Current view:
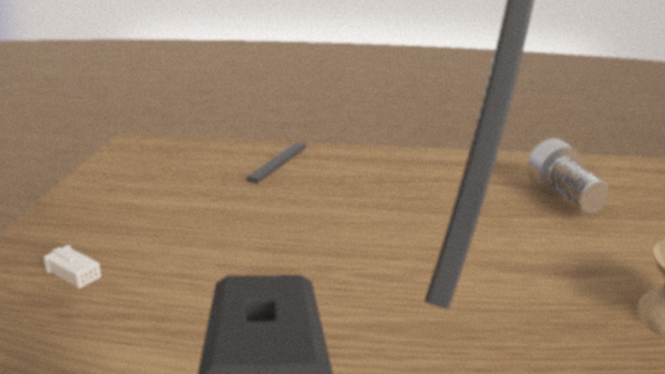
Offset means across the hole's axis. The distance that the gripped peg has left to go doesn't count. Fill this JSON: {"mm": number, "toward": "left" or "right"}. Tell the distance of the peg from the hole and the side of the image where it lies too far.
{"mm": 27, "toward": "right"}
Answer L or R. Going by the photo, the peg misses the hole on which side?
R
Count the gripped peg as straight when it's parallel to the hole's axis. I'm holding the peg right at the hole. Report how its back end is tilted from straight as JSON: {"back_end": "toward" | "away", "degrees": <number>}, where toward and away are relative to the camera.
{"back_end": "away", "degrees": 3}
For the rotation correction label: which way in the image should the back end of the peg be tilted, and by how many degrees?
Left, 15°
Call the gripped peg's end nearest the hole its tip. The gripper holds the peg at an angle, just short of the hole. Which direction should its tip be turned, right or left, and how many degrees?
Right, 15 degrees
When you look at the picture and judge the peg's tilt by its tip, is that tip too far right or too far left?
The tip is too far left.
